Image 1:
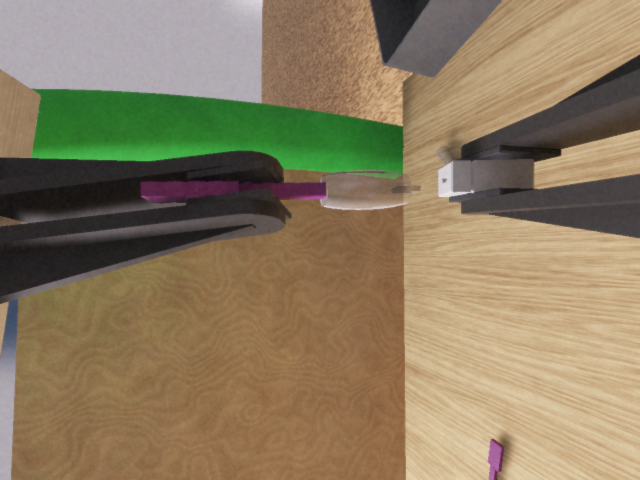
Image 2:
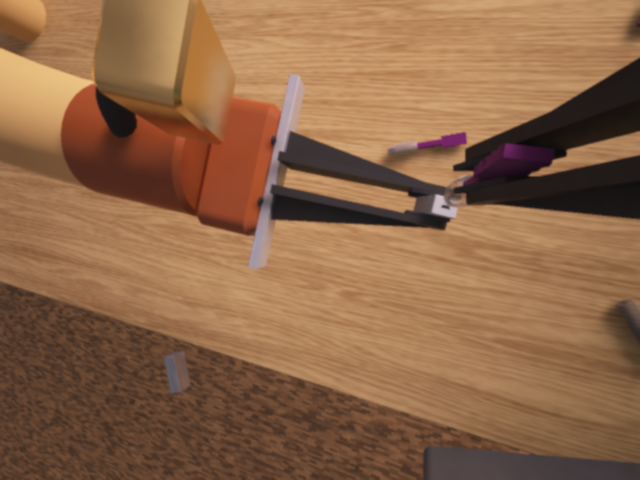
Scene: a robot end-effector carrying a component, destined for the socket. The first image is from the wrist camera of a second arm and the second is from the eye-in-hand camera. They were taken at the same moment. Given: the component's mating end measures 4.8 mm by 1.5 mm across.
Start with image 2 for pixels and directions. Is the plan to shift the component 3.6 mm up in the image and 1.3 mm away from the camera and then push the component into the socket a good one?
Not yet. That move goes the wrong way. Swing the component's back end 6.5 degrees down in the image and 15.6 degrees away from the camera, pivoting on its tip. Turn it 3.0 degrees clockwise, as seen from its back end. Shift the component 3.6 mm down in the image and 1.3 mm away from the camera. Then slide it straight in.
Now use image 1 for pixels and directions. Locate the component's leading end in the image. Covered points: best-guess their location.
(417, 189)
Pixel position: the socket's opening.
(444, 179)
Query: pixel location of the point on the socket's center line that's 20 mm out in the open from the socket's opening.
(380, 181)
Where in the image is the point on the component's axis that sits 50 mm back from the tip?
(251, 191)
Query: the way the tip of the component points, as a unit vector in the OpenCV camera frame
[0.97, -0.05, 0.24]
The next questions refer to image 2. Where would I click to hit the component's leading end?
(452, 198)
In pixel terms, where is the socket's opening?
(445, 206)
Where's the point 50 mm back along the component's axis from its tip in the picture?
(490, 176)
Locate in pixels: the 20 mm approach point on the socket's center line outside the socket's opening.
(468, 206)
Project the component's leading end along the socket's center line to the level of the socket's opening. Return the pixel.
(442, 199)
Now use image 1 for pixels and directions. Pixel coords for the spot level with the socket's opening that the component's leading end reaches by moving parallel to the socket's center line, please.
(447, 189)
